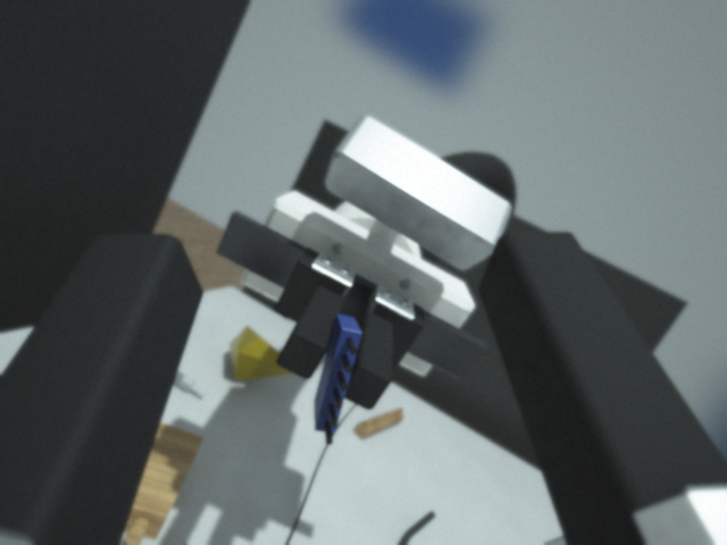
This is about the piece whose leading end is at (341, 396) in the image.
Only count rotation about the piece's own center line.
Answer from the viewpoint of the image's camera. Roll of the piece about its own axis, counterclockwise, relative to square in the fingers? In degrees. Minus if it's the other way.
+13
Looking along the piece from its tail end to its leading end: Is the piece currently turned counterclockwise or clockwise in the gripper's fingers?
Clockwise
